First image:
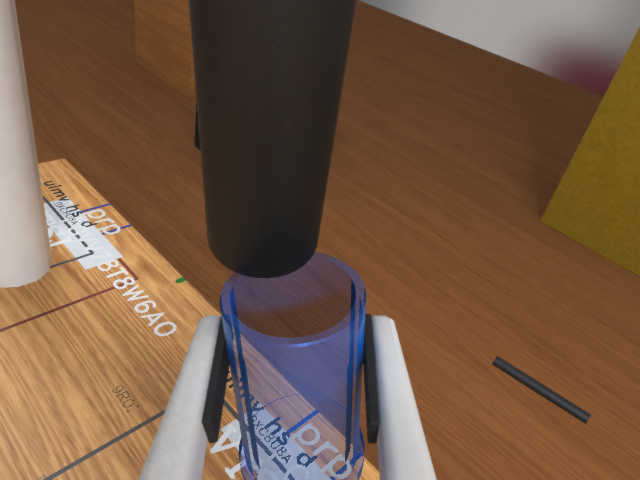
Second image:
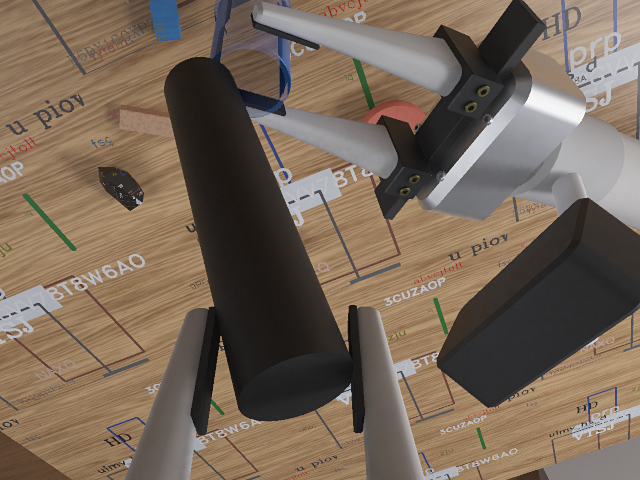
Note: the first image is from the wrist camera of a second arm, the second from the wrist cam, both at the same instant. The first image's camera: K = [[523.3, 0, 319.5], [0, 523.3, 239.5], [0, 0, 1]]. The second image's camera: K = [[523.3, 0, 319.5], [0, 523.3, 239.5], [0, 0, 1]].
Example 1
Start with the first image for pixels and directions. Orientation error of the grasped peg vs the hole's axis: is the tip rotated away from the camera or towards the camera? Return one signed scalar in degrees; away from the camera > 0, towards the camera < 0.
14.1
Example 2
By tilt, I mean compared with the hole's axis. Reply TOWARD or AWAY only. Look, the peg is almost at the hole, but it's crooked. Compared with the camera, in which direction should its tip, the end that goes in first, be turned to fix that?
TOWARD
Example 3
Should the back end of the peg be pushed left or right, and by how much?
Left, 5.4°
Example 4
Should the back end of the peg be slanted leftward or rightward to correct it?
It should be slanted leftward.
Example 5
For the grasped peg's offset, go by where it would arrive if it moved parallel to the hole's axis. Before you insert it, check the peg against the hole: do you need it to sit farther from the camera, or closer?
Closer
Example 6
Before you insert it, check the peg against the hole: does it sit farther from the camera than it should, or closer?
Farther
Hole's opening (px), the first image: [293, 292]
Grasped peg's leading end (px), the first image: [263, 234]
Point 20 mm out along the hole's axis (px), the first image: [288, 209]
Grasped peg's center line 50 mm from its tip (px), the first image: [272, 18]
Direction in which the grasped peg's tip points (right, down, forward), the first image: [-0.11, 0.66, 0.74]
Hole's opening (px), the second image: [249, 83]
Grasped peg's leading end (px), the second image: [200, 90]
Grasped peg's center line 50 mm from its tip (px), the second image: [228, 177]
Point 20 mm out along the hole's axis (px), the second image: [247, 115]
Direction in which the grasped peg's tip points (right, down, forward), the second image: [-0.31, -0.69, 0.65]
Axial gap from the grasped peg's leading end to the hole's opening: 4 mm
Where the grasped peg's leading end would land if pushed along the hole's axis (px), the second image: [201, 84]
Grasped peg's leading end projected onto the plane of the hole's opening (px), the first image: [264, 248]
